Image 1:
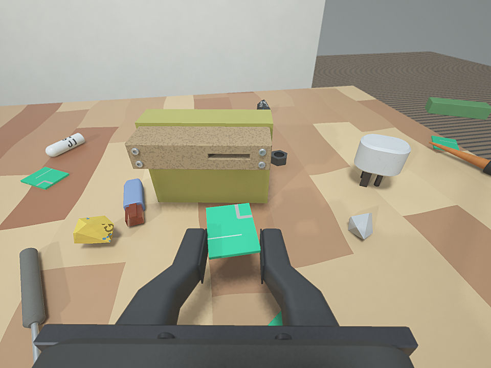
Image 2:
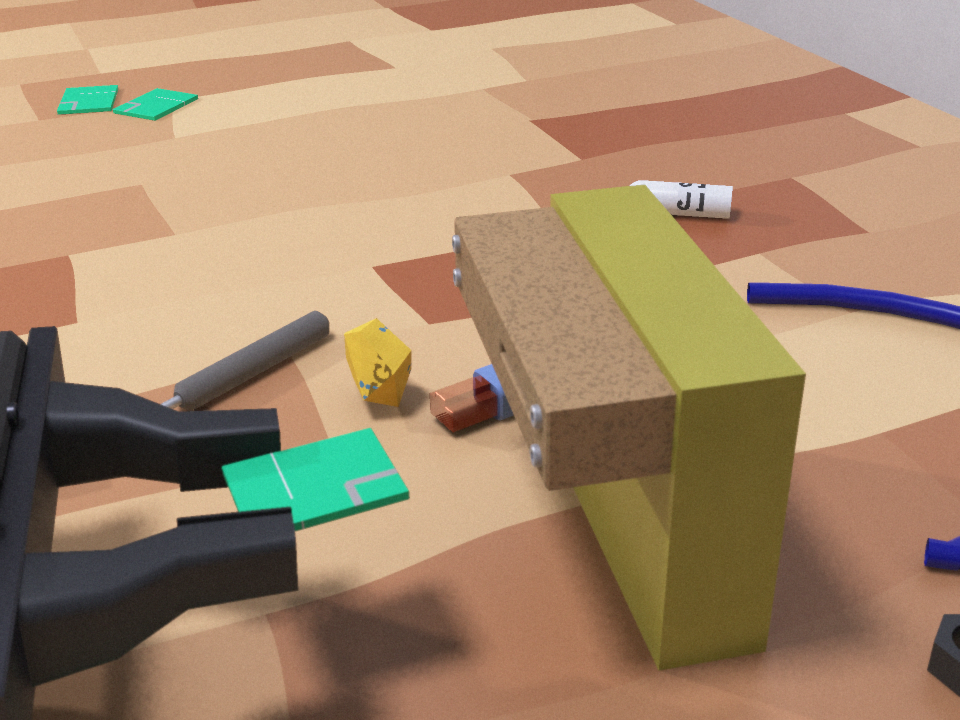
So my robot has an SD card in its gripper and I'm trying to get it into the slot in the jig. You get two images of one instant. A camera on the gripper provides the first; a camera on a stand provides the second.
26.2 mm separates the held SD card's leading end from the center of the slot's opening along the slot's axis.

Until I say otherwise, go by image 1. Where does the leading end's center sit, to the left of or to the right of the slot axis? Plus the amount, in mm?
2.5 mm right

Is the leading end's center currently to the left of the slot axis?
No

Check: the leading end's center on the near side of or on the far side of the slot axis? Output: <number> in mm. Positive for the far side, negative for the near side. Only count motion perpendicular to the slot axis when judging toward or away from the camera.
16.1

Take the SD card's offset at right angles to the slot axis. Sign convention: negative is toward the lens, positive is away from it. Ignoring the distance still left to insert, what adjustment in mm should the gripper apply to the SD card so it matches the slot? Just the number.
-16.1

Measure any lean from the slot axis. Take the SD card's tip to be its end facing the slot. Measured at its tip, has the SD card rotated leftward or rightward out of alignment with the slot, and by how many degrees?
Leftward, 10.3°

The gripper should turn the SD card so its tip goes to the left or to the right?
So the tip goes to the right.
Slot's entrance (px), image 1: (229, 156)
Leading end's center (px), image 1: (227, 206)
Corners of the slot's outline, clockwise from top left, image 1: (207, 154), (249, 154), (249, 159), (208, 158)
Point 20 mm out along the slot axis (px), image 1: (226, 176)
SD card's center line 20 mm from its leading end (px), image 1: (232, 234)
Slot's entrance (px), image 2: (514, 377)
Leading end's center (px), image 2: (390, 461)
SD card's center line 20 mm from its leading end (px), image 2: (294, 487)
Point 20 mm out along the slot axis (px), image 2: (415, 389)
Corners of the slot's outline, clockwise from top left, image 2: (499, 339), (529, 403), (529, 417), (500, 352)
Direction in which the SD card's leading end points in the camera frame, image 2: [0.92, -0.23, 0.31]
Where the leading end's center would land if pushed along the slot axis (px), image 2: (514, 444)
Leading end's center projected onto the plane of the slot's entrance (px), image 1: (230, 178)

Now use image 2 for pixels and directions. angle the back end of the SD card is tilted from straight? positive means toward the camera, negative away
+7.7°

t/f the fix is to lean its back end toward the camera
false

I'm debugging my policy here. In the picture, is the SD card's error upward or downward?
Downward
